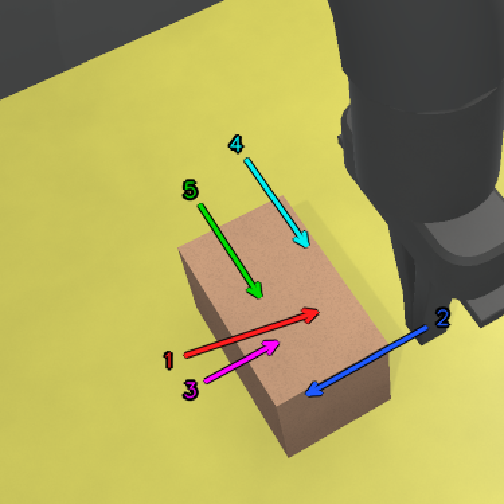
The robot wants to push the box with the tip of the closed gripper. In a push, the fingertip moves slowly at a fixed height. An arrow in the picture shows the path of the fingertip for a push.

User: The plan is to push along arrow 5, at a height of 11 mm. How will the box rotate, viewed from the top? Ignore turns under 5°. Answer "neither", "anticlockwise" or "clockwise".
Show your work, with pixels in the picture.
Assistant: The push goes from [200, 205] to [259, 295].
In the picture, it goes mostly down.
The center of mass is at [285, 324]. Projected to the push's height, it's at [289, 341].
The push's line passes through the center of mass.
Pushing down, through the center of mass, slides it with almost no turn.
Answer: neither
